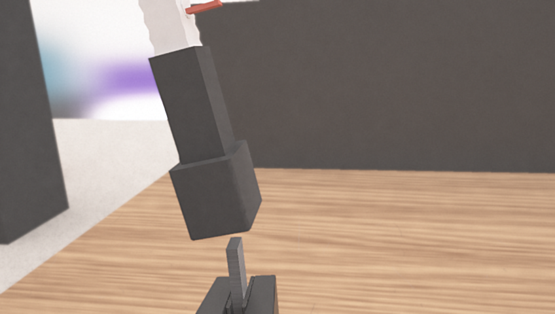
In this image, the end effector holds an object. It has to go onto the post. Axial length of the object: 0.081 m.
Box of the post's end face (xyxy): [225, 236, 241, 249]
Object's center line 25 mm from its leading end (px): (201, 123)
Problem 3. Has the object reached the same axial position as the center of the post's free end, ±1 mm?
No
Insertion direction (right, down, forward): [0.08, 0.96, 0.25]
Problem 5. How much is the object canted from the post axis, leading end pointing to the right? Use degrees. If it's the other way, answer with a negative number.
9
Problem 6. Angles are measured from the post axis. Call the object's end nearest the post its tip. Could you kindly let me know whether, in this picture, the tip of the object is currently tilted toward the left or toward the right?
The tip is tilted toward the right.
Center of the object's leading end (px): (229, 219)
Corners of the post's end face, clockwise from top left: (230, 237), (241, 236), (237, 249), (225, 249)
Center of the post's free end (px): (233, 242)
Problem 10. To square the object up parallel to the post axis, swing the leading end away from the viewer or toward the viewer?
Away
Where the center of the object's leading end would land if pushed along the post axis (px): (232, 247)
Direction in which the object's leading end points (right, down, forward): [0.23, 0.94, 0.24]
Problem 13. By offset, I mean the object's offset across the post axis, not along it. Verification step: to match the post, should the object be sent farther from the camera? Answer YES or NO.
YES
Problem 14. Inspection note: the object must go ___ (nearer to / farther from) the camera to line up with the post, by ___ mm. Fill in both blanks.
Farther from, 2.4 mm
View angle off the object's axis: 69°
